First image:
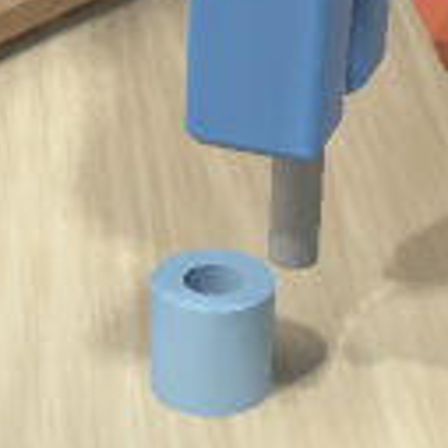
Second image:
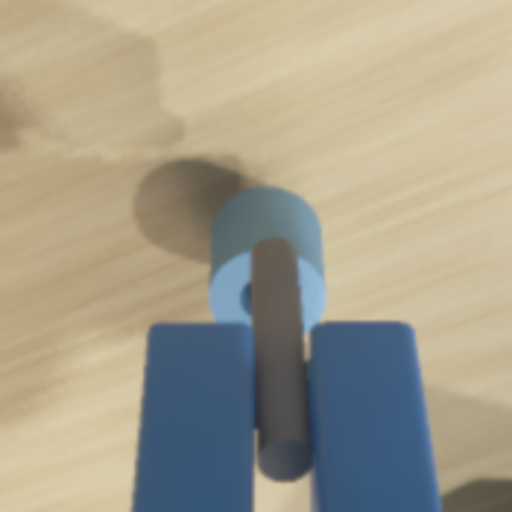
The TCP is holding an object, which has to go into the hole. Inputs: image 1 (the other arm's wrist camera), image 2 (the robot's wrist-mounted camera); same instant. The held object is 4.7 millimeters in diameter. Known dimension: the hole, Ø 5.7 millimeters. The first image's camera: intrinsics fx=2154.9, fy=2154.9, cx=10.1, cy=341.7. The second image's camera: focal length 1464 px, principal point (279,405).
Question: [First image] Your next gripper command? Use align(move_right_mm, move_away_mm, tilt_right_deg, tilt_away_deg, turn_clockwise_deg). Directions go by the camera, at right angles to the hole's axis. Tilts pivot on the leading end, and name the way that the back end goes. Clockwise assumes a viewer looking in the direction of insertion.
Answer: align(-7.5, 2.9, 0, 1, 0)
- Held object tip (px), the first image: (292,256)
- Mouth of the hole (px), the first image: (212,279)
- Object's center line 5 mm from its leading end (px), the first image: (295,210)
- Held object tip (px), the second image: (274,258)
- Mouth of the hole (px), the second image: (267,298)
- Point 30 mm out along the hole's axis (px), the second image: (271,500)
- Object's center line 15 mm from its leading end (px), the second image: (279,351)
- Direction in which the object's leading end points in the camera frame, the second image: [-0.03, -0.63, 0.78]
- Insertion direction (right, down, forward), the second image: [-0.02, -0.64, 0.77]
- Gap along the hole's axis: 4.5 mm
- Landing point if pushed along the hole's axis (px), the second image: (273,232)
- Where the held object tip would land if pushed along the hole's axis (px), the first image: (290,297)

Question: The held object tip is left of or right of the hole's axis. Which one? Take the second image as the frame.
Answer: Right
